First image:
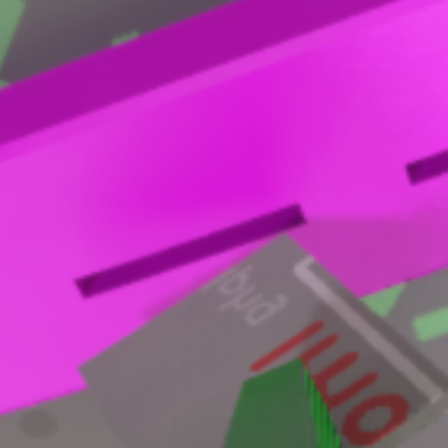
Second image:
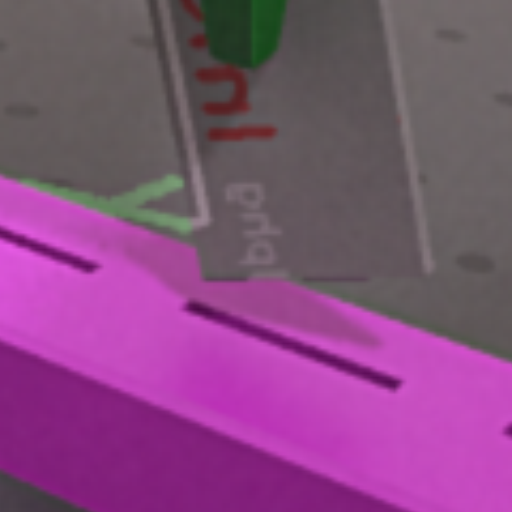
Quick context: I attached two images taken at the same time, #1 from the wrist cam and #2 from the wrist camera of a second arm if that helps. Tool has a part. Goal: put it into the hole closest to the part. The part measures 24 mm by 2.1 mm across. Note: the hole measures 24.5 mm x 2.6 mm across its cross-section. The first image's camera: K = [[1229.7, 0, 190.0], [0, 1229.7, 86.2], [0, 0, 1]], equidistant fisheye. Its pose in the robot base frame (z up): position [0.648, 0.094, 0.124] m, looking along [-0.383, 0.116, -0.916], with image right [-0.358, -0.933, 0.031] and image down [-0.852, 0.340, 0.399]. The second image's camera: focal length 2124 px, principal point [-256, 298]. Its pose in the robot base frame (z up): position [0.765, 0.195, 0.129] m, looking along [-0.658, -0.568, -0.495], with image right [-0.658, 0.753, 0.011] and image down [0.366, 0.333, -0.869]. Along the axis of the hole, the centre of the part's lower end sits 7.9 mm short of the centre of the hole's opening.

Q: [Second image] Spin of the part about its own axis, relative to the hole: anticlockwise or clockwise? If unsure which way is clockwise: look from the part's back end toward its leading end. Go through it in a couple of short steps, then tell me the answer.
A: Across its leading end, its midline runs from [206, 278] to [429, 274]
Matched to the hole, that would run from [211, 275] to [425, 277]
So it's rolled about 5° anticlockwise
Final answer: Anticlockwise
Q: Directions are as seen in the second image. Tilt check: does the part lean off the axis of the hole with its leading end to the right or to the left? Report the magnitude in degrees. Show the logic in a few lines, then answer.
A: Leading end at [314, 276]
20 mm back along its center line: [280, 86]
If it were straight, that would be at [344, 95]
The difference has a component of 65.2 px to the left
At about 10.58 px/mm, that's 65.2 / 10.58 = 6.2 mm
Its back end leans asin(6.2 / 20) = 18° that way, so its leading end points to the right
Final answer: Right, 18 degrees
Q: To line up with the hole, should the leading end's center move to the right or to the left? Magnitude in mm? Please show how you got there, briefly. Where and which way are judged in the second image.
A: Leading end at [314, 276], hole at [289, 344]
Gap along the axis ≈ 7.9 mm
Pushed straight in, it lands at [303, 343]
Its miss has a component of 14.0 px to the right
Scale that way ≈ 10.05 px/mm
Offset = 14.0 / 10.05 = 1.4 mm
Final answer: Left, 1.4 mm
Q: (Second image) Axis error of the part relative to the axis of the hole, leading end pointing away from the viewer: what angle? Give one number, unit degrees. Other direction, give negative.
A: -9
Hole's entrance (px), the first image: [189, 252]
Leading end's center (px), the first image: [185, 307]
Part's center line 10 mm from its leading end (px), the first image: [223, 353]
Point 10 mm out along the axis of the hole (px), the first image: [192, 307]
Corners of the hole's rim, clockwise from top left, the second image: [178, 308], [191, 299], [405, 381], [393, 391]
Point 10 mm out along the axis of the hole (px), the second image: [302, 258]
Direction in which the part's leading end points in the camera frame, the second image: [0.24, 0.93, 0.27]
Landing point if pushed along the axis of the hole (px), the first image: [182, 263]
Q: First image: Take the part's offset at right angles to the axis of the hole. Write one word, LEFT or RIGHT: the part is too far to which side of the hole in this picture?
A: LEFT
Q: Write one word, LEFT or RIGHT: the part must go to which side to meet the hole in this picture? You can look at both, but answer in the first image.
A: RIGHT
